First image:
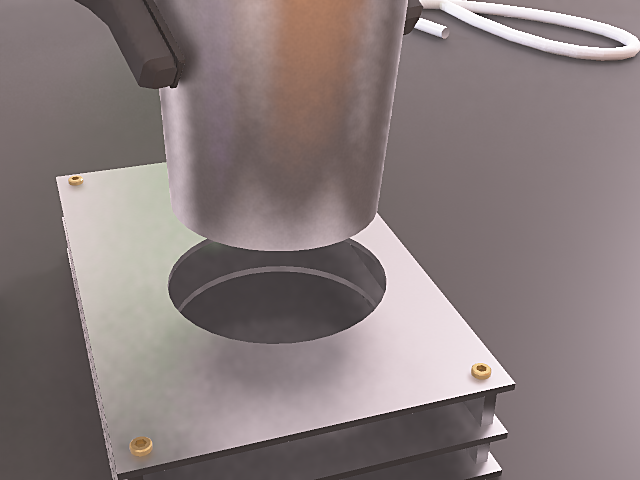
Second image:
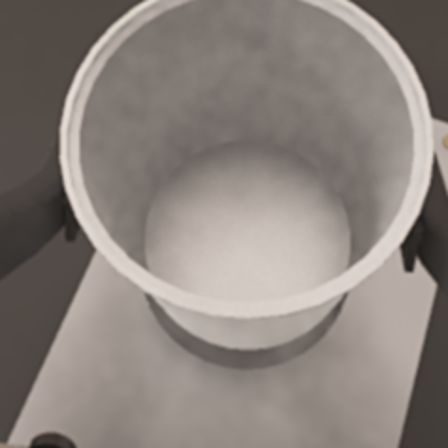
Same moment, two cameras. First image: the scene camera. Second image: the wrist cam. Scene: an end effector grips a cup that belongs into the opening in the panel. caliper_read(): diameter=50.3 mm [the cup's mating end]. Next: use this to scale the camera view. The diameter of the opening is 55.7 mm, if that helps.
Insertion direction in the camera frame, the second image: [-0.01, 0.48, 0.88]
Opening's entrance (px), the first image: [277, 277]
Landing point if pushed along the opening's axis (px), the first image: [276, 275]
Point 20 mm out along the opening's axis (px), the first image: [276, 209]
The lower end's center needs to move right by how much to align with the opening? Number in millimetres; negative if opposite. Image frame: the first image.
0.3
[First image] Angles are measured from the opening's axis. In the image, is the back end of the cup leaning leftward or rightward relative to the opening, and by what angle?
Rightward, 2°
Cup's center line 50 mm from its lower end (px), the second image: [245, 157]
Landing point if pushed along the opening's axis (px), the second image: [244, 259]
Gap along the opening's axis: 22.2 mm
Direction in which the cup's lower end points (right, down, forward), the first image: [-0.04, 0.87, 0.49]
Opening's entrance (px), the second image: [245, 255]
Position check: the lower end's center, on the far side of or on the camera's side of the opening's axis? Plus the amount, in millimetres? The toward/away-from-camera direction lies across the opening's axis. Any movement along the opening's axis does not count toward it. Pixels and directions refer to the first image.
Far side, 1.0 mm
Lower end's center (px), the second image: [247, 236]
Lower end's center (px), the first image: [275, 199]
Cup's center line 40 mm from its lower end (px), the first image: [278, 39]
